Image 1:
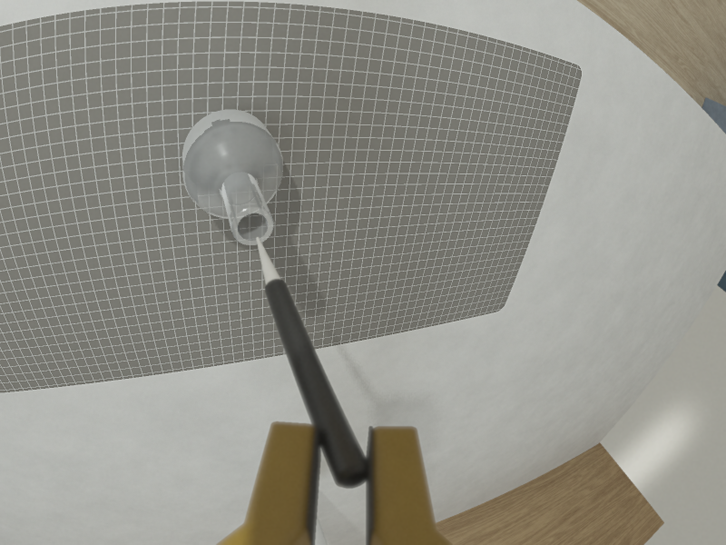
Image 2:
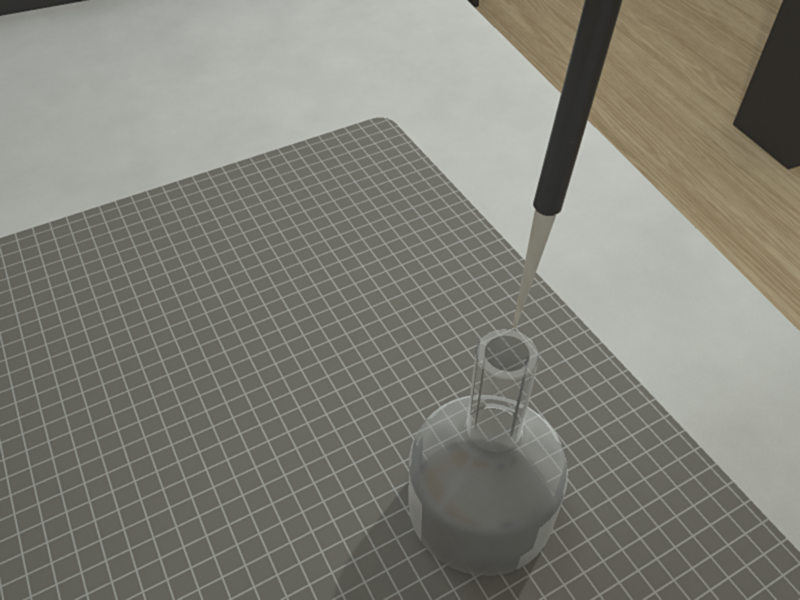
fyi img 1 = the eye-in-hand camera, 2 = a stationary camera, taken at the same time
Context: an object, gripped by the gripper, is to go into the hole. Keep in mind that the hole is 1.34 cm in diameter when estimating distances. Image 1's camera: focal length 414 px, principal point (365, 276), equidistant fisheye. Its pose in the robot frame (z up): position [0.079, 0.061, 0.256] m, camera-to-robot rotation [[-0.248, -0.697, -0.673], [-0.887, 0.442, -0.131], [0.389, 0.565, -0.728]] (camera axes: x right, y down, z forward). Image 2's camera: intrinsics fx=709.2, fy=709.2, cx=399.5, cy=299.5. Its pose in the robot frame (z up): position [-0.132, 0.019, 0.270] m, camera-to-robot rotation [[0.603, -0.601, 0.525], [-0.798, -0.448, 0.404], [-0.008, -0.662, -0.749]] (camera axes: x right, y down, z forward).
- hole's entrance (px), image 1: (252, 227)
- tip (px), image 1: (257, 238)
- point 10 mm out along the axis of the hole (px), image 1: (257, 238)
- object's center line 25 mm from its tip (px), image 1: (267, 265)
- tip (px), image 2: (514, 326)
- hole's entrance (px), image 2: (507, 353)
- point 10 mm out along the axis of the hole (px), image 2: (510, 332)
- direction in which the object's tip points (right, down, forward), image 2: [-0.08, 0.73, 0.68]
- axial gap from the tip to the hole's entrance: 11.7 mm
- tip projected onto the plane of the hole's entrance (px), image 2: (509, 351)
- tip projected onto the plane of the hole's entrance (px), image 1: (252, 224)
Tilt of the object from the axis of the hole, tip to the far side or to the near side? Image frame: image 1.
far side
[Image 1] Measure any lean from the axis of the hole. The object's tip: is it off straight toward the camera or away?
Away, by 8°.
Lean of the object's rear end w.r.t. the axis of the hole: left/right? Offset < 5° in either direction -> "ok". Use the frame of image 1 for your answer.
ok
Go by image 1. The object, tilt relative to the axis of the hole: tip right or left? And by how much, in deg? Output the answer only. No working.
0°
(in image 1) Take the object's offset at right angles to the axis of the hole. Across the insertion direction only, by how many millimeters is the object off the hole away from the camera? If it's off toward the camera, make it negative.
-1.0 mm
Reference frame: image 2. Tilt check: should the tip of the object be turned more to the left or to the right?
right
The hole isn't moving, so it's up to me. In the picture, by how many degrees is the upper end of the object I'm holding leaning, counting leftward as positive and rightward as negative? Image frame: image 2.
-4°
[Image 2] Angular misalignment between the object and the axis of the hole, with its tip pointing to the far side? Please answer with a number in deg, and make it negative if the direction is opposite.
-7
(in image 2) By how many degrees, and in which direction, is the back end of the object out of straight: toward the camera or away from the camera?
7°, away from the camera
